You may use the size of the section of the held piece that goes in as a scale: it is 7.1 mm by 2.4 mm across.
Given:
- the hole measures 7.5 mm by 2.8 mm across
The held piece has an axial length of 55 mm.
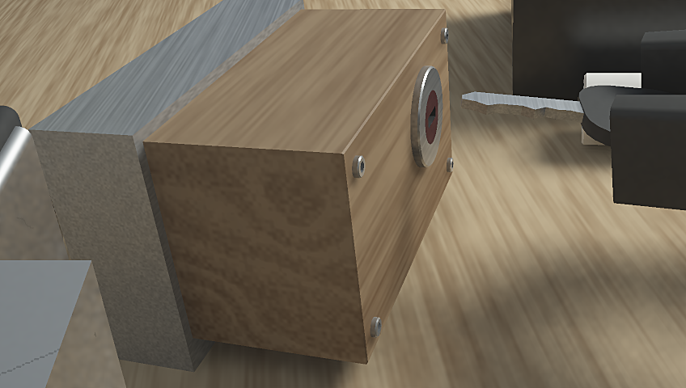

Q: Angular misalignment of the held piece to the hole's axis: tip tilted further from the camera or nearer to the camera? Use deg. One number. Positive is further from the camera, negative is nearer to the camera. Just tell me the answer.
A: -16
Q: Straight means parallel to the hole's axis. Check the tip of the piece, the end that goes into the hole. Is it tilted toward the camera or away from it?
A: Toward the camera
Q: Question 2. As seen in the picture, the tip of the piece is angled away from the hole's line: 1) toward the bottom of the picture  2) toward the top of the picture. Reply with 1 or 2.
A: 2
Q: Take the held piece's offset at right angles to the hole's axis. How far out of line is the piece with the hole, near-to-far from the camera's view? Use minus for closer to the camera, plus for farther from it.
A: -5.8 mm
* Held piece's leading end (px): [461, 101]
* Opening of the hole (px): [431, 117]
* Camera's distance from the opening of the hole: 19.2 cm
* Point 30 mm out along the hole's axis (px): [559, 122]
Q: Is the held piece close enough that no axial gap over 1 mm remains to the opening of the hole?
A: No
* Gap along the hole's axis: 0.0082 m
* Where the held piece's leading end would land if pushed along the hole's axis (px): [426, 100]
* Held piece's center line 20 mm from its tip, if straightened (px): [550, 104]
